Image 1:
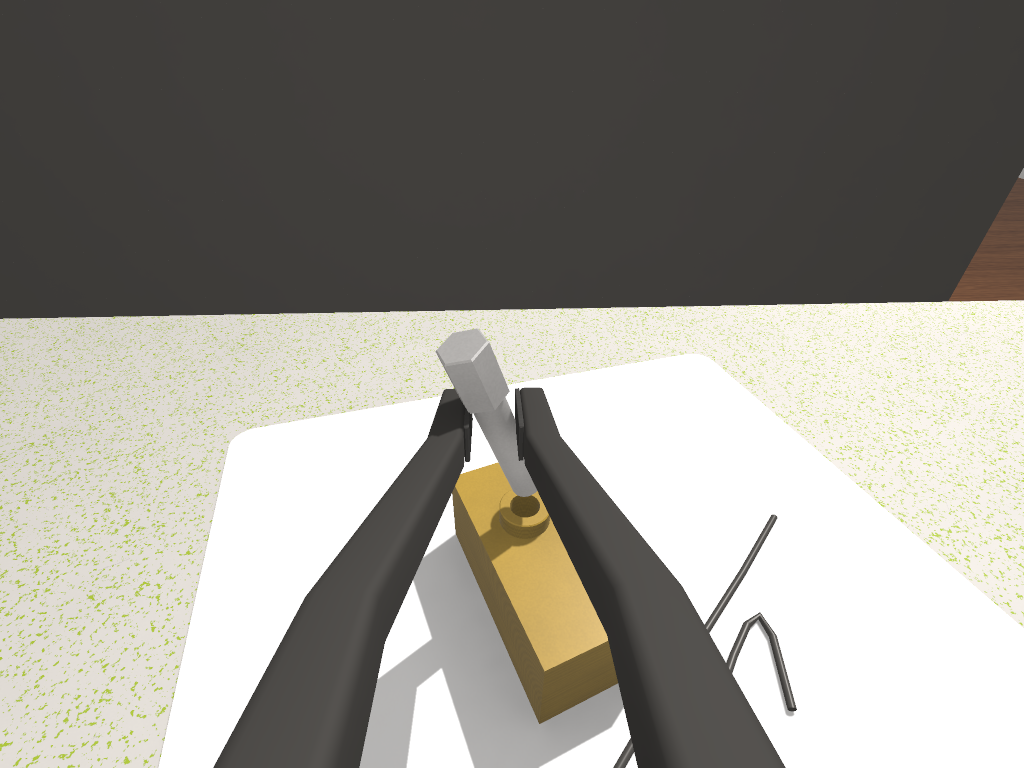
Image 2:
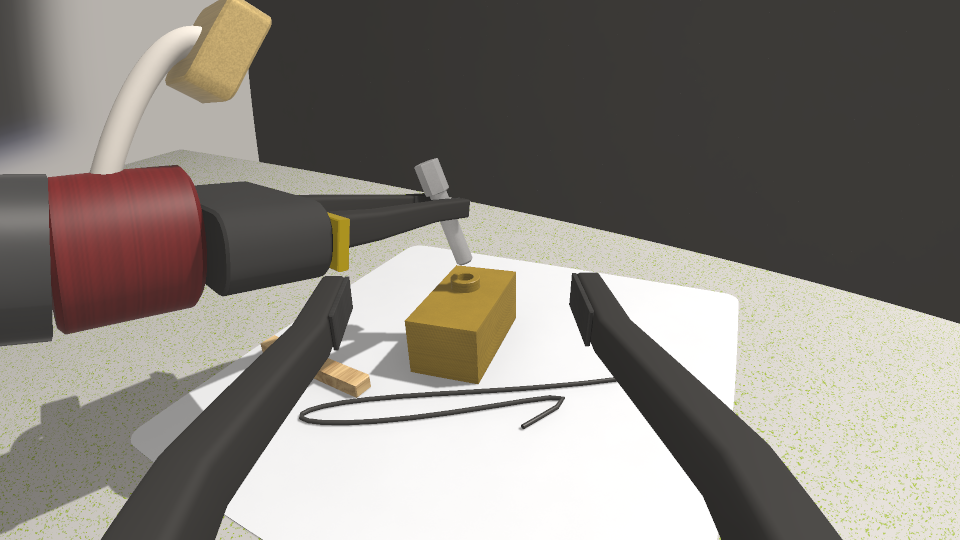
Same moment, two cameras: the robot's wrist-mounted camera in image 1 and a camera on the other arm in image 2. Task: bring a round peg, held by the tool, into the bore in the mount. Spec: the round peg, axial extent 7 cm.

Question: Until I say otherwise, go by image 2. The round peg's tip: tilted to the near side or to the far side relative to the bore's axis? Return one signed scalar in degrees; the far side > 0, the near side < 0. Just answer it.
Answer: -5.9
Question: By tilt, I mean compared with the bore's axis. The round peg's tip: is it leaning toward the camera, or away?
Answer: toward
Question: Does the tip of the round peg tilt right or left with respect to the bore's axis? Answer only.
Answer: Right
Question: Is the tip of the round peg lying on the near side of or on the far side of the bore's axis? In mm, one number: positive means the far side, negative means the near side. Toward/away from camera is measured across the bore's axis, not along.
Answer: 0
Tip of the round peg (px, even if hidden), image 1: [527, 485]
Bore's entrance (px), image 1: [525, 505]
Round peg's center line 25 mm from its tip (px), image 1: [507, 444]
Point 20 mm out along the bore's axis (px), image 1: [526, 467]
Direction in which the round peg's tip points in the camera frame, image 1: [0.28, 0.68, 0.68]
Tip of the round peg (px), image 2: [465, 262]
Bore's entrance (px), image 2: [465, 276]
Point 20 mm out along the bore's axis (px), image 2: [463, 248]
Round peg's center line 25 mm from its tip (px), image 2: [451, 227]
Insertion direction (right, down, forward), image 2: [0.03, 0.91, 0.41]
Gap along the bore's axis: 10 mm
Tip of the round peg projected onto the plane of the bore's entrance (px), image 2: [466, 277]
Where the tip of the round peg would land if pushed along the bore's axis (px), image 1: [526, 504]
